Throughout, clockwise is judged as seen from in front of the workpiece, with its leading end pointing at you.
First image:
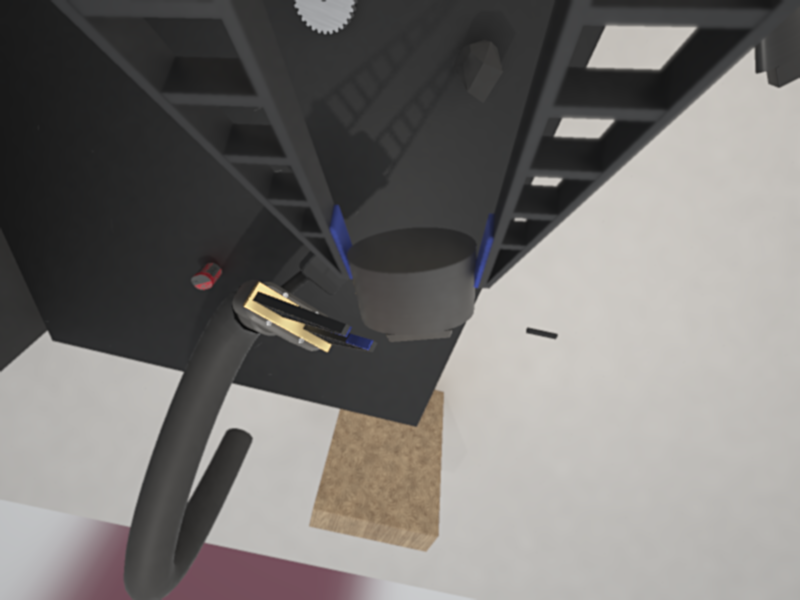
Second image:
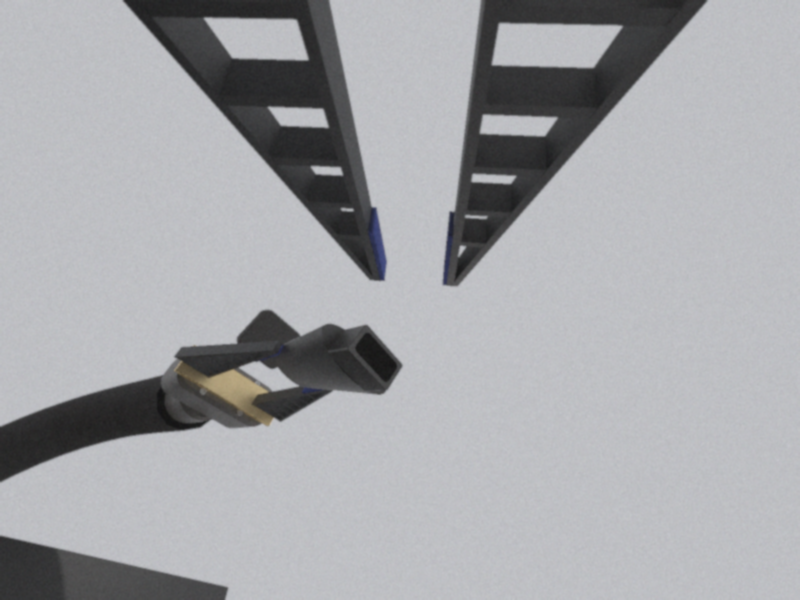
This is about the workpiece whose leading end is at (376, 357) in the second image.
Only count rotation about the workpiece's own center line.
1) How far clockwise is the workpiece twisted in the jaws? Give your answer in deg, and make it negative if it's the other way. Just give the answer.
9

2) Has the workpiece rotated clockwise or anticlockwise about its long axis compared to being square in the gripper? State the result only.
clockwise
